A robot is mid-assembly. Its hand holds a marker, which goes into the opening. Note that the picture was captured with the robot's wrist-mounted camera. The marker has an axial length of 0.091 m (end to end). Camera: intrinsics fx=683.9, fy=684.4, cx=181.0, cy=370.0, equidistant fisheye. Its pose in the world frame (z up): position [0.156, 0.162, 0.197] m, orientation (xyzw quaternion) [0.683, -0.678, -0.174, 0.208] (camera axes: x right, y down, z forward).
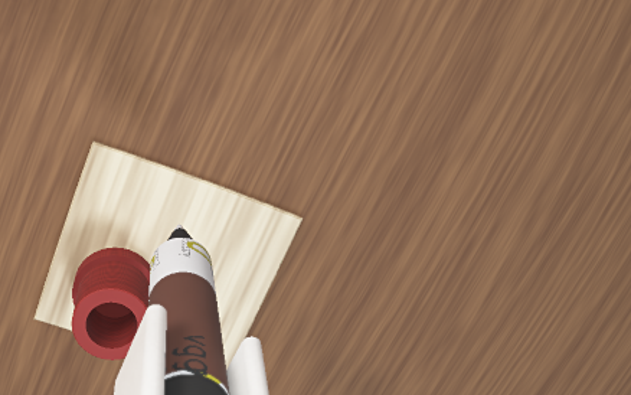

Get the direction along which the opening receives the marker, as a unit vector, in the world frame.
[0.00, 0.00, -1.00]

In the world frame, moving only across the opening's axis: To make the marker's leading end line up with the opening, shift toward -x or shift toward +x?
-x

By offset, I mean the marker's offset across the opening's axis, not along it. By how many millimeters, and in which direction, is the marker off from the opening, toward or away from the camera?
36.7 mm toward the camera

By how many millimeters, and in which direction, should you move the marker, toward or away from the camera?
36.7 mm away from the camera

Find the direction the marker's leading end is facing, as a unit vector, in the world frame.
[0.04, -0.03, -1.00]

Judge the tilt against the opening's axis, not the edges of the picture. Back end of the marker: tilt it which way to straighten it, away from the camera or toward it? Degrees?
Toward the camera, 2.2°

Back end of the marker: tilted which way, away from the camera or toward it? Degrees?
Away from the camera, 2.2°

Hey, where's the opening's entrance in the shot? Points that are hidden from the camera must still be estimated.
(111, 325)

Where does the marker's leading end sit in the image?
(179, 226)

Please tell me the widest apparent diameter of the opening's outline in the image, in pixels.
52 px

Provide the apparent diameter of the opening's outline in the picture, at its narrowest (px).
46 px

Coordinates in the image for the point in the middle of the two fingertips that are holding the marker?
(186, 361)

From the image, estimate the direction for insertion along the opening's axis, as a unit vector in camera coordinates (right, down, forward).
[-0.05, -0.52, 0.85]

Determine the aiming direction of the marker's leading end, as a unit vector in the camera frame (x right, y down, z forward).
[-0.02, -0.55, 0.83]

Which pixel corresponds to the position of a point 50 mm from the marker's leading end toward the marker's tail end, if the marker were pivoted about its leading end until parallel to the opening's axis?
(189, 306)

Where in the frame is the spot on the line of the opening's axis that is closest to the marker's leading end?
(109, 343)

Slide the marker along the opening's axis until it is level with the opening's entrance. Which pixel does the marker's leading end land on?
(177, 214)
